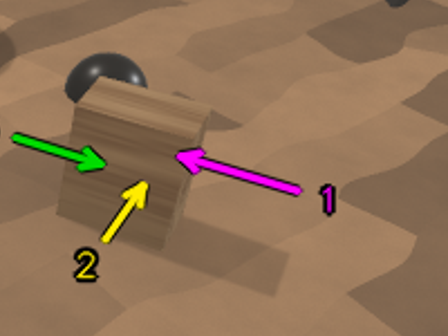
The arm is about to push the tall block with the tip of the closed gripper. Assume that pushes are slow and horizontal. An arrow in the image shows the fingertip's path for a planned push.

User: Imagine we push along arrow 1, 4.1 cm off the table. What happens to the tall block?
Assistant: It slides along with almost no turn.
